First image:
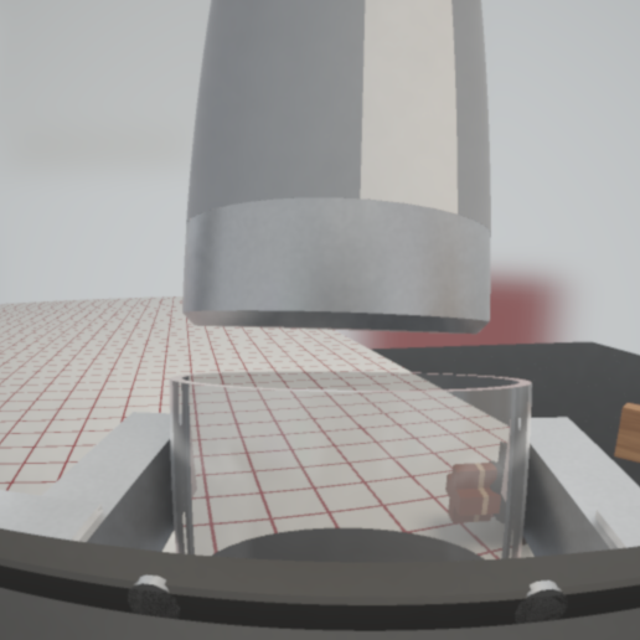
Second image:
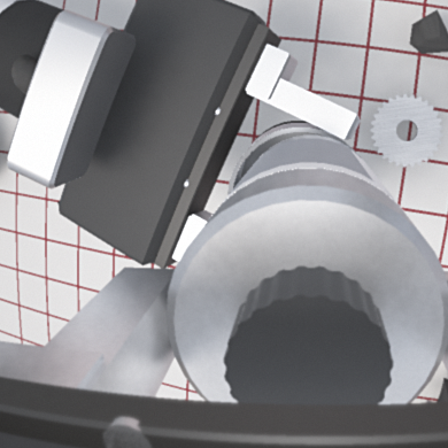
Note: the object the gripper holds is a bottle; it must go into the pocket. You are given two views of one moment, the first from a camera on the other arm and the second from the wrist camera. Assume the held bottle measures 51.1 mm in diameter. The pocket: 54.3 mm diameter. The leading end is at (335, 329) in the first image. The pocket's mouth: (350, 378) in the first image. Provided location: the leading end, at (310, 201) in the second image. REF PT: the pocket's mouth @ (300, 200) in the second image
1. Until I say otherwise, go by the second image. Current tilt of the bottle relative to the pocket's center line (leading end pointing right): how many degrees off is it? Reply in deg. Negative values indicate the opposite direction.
2
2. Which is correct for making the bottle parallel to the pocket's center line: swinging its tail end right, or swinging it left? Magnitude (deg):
2 degrees right
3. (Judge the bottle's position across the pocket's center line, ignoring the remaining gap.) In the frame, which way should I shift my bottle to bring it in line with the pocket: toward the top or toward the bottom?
bottom
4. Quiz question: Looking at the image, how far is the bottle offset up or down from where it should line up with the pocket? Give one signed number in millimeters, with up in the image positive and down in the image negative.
+1.2 mm
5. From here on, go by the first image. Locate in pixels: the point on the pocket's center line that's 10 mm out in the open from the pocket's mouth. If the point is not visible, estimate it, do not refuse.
(351, 316)
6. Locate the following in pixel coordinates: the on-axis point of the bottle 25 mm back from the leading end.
(340, 184)
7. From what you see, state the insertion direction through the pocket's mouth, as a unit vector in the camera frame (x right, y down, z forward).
[-0.01, 1.00, 0.01]
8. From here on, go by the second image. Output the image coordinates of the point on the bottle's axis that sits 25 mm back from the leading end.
(310, 218)
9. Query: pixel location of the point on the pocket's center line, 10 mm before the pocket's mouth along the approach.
(300, 206)
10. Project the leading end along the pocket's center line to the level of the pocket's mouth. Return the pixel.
(309, 197)
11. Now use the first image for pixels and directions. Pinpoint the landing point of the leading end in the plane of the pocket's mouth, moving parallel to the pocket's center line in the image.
(335, 377)
